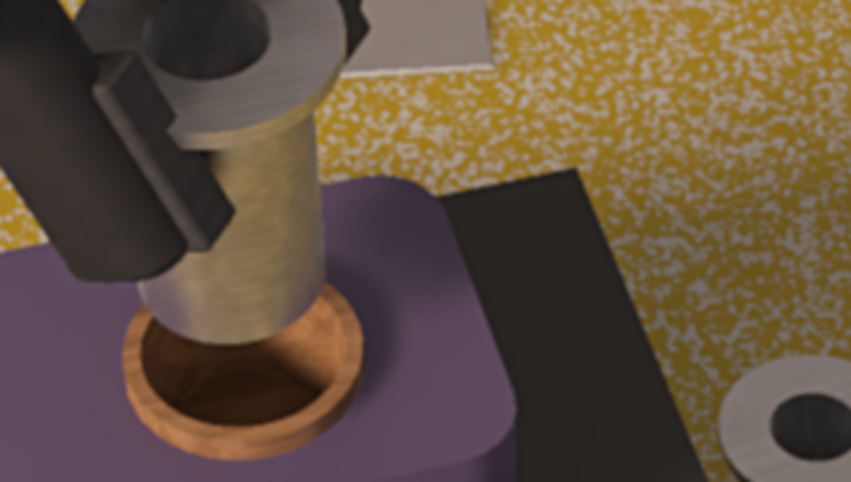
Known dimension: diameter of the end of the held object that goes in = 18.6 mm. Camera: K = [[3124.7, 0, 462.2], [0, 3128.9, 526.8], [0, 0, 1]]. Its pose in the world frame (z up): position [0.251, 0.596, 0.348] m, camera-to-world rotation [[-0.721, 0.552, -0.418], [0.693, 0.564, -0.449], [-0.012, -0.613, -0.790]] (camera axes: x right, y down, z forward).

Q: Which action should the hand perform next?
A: It's lined up and straight, so guide it straight in.

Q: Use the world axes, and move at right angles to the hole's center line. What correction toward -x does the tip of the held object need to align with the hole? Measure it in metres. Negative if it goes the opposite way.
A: 0.001

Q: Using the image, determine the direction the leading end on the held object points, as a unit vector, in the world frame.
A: [0.00, 0.00, -1.00]

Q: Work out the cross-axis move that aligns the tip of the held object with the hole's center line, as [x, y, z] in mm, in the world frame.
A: [-0.5, -0.1, 0.0]

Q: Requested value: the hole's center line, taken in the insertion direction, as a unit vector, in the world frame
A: [0.00, 0.00, -1.00]

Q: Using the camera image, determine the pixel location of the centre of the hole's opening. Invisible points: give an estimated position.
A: (242, 348)

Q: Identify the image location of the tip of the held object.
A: (231, 272)

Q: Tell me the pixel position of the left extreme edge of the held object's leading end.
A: (137, 282)

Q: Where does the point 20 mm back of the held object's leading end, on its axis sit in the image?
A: (216, 128)

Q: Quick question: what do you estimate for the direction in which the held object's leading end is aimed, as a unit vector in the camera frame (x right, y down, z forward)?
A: [0.01, 0.61, 0.79]

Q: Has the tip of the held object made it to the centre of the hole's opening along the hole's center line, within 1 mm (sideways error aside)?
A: No

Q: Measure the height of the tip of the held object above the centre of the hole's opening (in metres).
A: 0.012

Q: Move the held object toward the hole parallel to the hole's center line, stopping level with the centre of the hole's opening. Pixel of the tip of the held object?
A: (239, 351)
